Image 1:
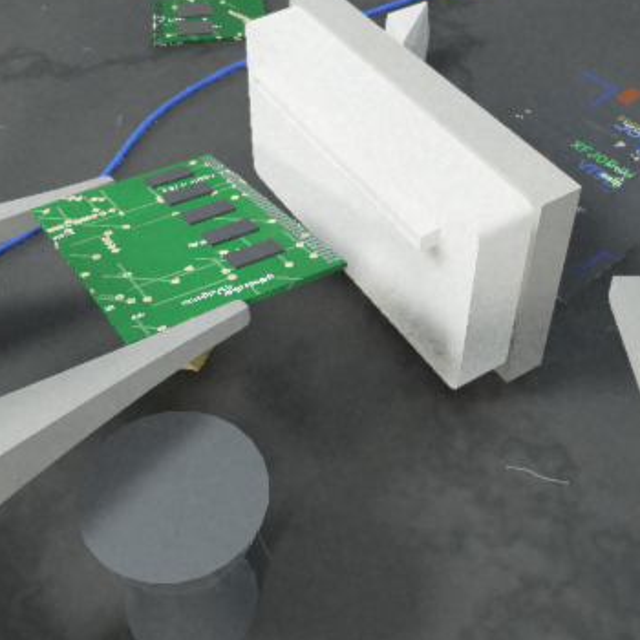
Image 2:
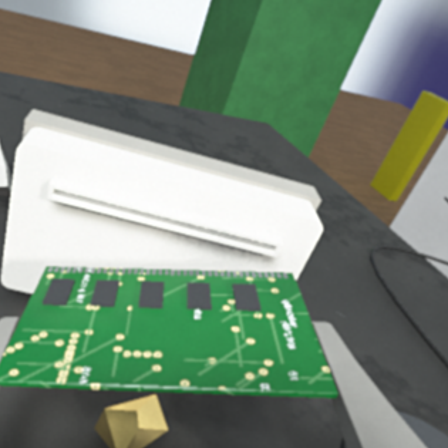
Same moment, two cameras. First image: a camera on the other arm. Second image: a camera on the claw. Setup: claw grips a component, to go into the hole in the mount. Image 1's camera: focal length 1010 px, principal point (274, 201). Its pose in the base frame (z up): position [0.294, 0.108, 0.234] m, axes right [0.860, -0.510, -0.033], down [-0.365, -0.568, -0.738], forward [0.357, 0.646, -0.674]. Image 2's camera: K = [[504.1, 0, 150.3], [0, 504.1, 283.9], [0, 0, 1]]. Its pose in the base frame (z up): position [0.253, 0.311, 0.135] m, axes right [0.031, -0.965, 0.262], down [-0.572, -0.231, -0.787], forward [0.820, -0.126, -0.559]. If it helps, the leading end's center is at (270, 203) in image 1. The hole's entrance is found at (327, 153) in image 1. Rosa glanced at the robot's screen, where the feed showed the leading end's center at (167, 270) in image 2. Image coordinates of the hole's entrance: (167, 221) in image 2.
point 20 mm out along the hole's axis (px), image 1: (265, 179)
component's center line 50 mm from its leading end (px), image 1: (97, 262)
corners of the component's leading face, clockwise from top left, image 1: (212, 155), (343, 258), (344, 264), (213, 160)
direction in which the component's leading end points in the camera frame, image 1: [0.88, -0.30, 0.37]
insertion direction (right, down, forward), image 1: [0.86, -0.37, 0.36]
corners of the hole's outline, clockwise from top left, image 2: (57, 190), (273, 246), (271, 251), (56, 196)
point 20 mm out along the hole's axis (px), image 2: (167, 251)
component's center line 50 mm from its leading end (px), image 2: (162, 371)
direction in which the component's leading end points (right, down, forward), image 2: [0.06, -0.51, 0.86]
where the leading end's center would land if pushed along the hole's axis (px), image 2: (168, 240)
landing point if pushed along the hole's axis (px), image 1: (332, 177)

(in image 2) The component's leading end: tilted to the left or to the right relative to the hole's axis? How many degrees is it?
right, 1.4°

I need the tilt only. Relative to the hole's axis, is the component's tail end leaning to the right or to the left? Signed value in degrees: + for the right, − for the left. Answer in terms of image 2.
-1.4

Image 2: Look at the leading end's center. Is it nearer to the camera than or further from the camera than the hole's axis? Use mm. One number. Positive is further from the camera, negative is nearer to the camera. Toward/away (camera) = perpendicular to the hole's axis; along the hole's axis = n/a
+8

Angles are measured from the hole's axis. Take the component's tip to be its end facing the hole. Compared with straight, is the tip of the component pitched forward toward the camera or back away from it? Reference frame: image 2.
The tip is pitched back away from the camera.

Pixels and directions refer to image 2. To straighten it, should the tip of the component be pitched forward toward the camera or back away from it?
The tip should be pitched forward toward the camera.

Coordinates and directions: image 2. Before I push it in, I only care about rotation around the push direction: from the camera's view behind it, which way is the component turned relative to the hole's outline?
Counterclockwise

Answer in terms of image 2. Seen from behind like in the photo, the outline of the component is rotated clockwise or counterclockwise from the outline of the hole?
counterclockwise
